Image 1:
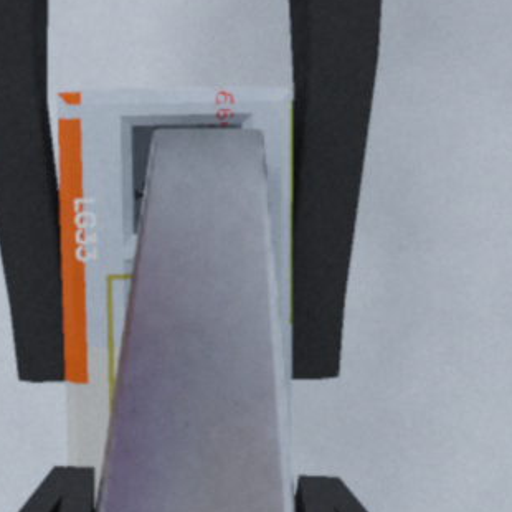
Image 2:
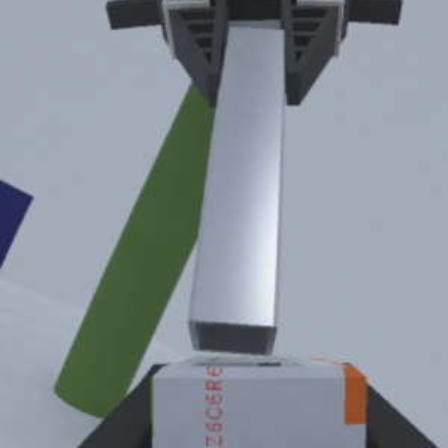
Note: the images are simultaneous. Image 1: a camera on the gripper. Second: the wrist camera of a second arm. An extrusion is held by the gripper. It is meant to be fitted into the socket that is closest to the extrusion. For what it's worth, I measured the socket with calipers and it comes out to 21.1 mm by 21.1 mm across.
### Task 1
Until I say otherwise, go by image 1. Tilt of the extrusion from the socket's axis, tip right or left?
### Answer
right
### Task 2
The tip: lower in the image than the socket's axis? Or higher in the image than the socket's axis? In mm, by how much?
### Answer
higher, 1.0 mm
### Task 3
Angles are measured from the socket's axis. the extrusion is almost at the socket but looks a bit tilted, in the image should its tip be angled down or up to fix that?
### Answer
its tip should be angled down.
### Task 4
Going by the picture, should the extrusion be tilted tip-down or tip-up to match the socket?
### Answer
tip-down
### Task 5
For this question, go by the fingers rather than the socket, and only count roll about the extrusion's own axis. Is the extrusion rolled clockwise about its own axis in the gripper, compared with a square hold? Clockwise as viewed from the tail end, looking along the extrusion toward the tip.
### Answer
no
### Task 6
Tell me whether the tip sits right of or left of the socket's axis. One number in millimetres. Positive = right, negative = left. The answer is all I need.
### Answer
3.6
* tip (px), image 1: (208, 178)
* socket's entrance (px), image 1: (187, 180)
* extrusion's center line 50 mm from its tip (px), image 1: (202, 341)
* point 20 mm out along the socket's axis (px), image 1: (191, 193)
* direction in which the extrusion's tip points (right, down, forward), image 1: [0.09, -0.49, 0.87]
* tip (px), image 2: (232, 339)
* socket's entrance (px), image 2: (247, 364)
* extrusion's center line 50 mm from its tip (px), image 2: (245, 174)
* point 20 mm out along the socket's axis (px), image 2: (247, 280)
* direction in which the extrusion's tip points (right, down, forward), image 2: [-0.07, 0.91, -0.40]
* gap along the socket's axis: 5.8 mm
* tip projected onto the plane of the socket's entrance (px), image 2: (232, 364)
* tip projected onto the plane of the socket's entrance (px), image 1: (206, 175)
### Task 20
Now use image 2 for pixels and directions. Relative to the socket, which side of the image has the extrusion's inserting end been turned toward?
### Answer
Left
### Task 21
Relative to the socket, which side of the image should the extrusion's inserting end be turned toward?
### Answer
Right
